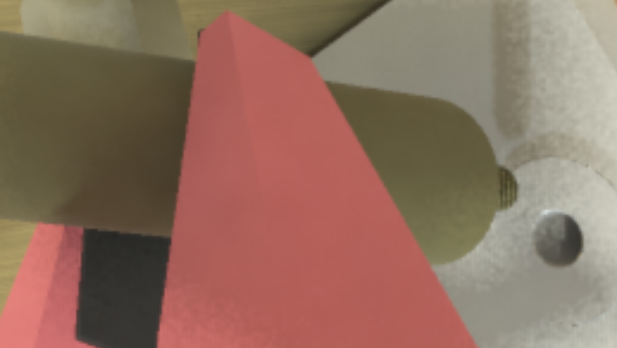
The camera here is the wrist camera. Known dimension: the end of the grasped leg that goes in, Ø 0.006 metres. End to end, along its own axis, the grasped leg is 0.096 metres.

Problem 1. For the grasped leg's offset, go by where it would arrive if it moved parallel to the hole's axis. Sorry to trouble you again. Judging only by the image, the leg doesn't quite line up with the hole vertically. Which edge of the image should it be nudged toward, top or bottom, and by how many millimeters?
Bottom, 4.8 mm
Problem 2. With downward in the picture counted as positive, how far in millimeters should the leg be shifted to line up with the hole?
+4.8 mm
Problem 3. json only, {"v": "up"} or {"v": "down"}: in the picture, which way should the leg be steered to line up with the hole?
{"v": "down"}
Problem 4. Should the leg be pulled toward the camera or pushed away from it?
pulled
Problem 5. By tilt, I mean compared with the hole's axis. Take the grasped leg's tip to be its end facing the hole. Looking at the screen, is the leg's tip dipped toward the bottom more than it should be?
No
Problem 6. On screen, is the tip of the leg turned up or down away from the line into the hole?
up
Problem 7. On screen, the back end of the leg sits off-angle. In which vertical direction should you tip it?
Up
